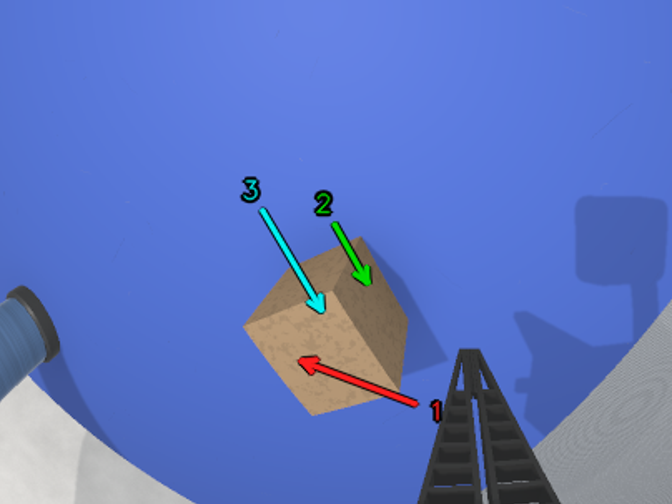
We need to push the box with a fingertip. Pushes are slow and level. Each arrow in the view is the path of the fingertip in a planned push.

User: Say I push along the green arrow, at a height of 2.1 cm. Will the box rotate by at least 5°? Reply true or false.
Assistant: true
